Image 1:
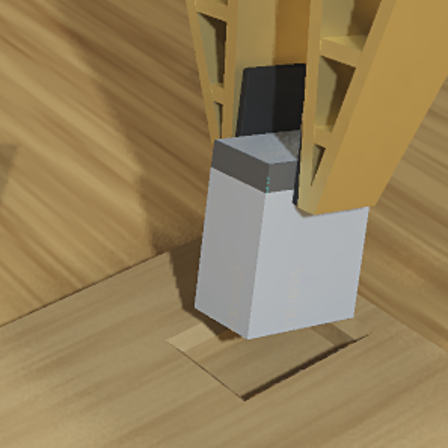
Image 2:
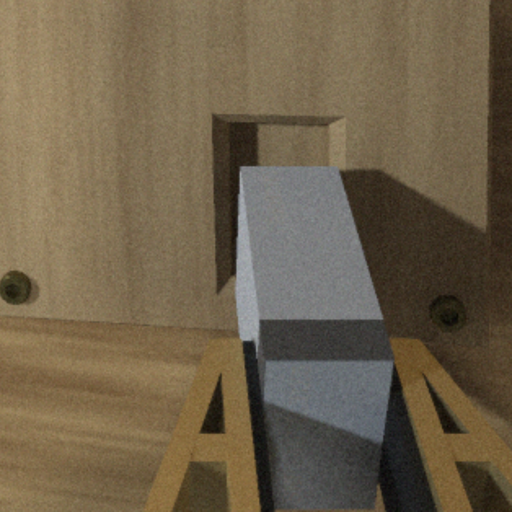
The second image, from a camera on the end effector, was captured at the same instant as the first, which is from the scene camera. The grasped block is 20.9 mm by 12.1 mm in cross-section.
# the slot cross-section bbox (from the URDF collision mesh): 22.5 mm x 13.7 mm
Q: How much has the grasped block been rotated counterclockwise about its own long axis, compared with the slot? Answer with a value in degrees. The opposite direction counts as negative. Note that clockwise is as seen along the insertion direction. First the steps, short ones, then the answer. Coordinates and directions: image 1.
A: Across its leading end, its midline runs from [220, 324] to [325, 303]
Matched to the slot, that would run from [222, 325] to [322, 301]
So it's rolled about 3° clockwise
Answer: -3

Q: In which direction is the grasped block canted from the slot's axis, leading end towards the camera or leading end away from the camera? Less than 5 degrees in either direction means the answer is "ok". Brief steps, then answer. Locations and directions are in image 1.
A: If it were straight, the grasped block would be seen about 53° from end-on
It's seen about 68° from end-on
Its rear end leans 68 - 53 = 15° away from the camera, so its leading end points towards the camera
Answer: towards

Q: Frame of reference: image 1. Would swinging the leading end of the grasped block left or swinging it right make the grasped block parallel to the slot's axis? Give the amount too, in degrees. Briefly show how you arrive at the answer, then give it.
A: Leading end at [274, 313]
20 mm back along its center line: [290, 186]
If it were straight, that would be at [279, 200]
The difference has a component of 10.4 px right
At about 6.97 px/mm, that's 10.4 / 6.97 = 1.5 mm
Its rear end leans asin(1.5 / 20) = 4° that way, so its leading end points left
Answer: right, 4 degrees

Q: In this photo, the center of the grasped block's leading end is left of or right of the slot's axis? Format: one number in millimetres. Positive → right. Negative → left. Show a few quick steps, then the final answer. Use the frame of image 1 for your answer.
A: Leading end at [274, 313], slot at [270, 336]
Gap along the axis ≈ 3.3 mm
Pushed straight in, it lands at [273, 330]
Its miss has a component of 2.5 px right
Scale that way ≈ 6.73 px/mm
Offset = 2.5 / 6.73 = 0.4 mm
Answer: 0.4

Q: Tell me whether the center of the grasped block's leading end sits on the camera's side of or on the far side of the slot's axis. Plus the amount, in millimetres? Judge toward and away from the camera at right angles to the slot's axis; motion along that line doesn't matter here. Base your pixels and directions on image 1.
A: far side, 1.3 mm

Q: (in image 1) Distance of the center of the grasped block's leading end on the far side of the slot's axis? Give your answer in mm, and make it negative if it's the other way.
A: 1.3
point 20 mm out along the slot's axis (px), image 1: [275, 224]
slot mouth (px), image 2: [279, 209]
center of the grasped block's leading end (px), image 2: [284, 231]
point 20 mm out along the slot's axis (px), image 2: [279, 307]
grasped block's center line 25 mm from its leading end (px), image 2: [319, 424]
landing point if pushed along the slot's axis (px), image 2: [284, 217]

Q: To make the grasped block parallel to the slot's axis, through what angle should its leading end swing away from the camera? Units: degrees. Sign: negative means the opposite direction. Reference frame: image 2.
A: 13

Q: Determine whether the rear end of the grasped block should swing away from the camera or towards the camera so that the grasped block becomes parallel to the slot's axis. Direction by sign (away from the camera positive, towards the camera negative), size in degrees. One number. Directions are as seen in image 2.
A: -13
